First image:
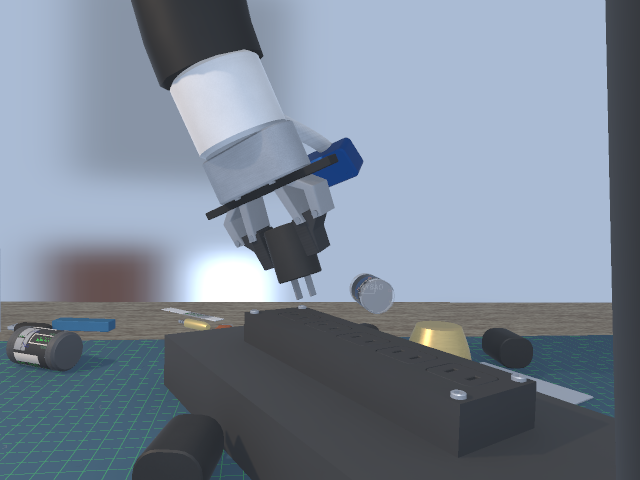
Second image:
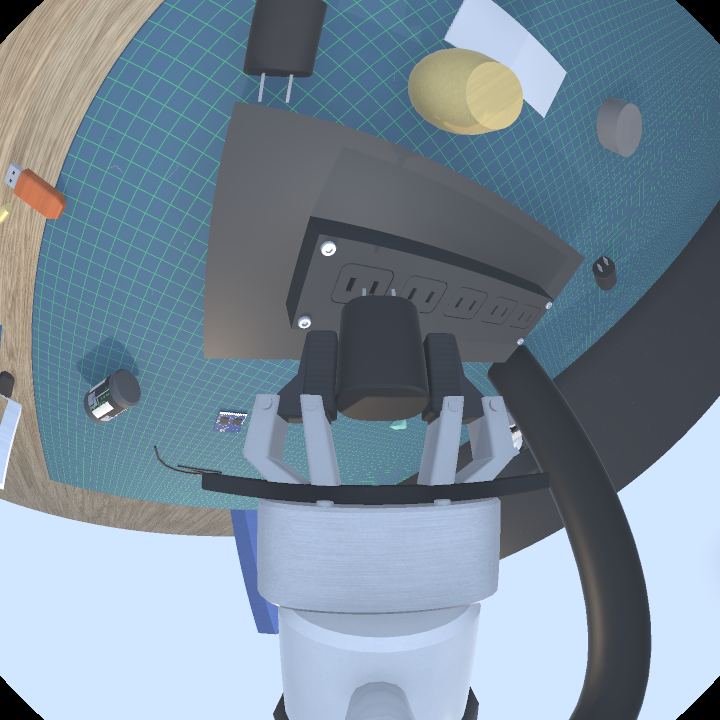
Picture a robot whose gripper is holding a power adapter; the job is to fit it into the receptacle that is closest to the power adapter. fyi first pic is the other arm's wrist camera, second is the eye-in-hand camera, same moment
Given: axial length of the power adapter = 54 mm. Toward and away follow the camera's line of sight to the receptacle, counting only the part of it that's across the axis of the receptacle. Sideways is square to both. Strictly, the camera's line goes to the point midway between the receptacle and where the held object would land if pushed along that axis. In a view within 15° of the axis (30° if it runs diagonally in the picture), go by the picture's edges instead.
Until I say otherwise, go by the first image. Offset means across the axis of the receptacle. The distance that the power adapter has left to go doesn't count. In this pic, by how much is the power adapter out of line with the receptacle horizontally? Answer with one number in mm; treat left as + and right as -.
-5.0 mm

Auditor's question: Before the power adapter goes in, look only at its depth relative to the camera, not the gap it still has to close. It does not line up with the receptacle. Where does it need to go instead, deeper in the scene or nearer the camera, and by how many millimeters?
Nearer the camera, 2.0 mm

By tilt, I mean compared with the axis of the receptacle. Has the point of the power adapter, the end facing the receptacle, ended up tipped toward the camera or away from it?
Toward the camera

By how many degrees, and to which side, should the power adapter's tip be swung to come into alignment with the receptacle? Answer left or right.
19 degrees, left

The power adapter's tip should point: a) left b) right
a

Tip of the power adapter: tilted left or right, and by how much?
Right by 19°
